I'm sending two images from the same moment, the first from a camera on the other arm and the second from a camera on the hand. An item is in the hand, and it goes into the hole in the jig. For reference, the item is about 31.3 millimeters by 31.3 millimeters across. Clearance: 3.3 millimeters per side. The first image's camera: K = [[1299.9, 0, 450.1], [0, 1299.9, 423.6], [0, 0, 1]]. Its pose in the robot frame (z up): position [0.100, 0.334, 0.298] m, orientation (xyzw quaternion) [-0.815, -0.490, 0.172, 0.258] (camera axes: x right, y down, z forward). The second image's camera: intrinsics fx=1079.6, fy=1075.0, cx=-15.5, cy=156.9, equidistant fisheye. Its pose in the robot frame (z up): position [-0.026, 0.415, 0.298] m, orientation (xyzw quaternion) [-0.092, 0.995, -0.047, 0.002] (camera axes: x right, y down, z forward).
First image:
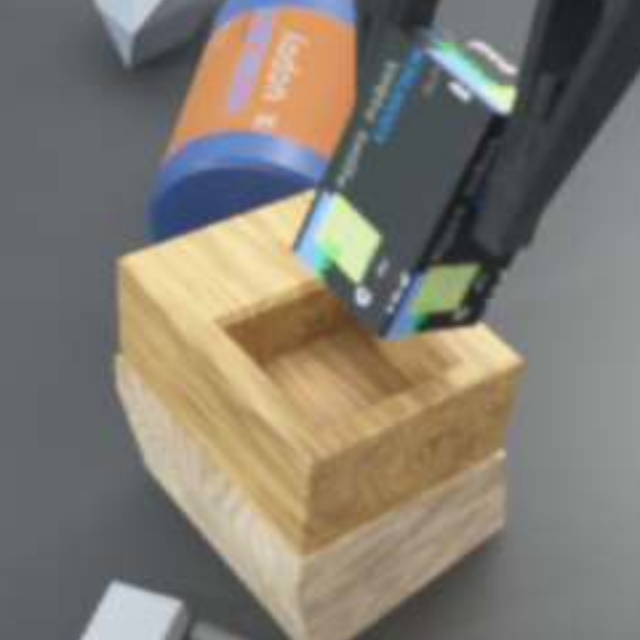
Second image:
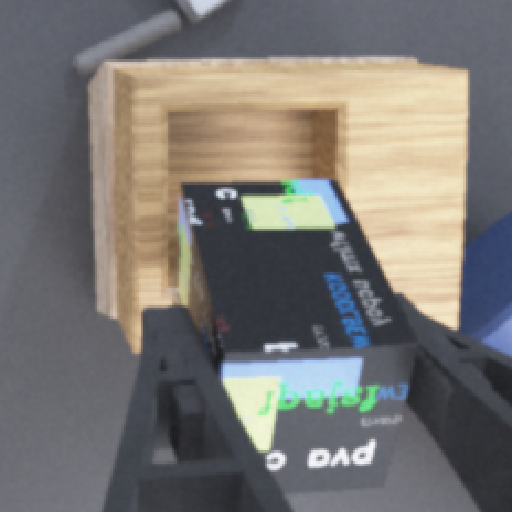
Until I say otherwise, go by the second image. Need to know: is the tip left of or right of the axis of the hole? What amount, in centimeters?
Left, 0.5 cm
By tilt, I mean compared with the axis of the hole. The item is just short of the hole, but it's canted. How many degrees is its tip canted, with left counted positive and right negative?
-2°
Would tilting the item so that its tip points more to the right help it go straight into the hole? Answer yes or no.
no
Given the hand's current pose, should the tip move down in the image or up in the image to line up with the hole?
Up
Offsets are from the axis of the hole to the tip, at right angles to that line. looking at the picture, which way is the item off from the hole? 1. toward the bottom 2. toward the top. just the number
1
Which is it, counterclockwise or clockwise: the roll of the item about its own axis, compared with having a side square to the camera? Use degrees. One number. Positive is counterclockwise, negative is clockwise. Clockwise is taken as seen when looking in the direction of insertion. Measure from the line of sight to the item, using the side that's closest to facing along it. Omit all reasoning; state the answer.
-21
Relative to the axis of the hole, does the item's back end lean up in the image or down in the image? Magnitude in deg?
Down, 20 degrees
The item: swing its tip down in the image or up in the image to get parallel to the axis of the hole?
Down
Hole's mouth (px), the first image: (338, 341)
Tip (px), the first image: (384, 289)
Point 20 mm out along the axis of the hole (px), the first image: (346, 273)
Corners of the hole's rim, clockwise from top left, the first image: (220, 322), (354, 268), (455, 361), (320, 425)
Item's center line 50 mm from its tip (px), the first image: (484, 87)
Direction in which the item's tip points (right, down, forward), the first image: [-0.42, 0.75, 0.51]
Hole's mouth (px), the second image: (256, 198)
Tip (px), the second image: (252, 249)
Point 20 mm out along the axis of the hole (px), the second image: (281, 216)
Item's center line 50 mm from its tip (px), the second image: (305, 412)
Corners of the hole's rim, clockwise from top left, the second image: (168, 113), (340, 108), (336, 279), (169, 288)
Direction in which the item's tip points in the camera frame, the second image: [0.03, -0.46, 0.89]
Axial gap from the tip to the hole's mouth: 1.6 cm
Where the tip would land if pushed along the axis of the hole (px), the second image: (234, 233)
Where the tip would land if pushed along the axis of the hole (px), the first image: (377, 342)
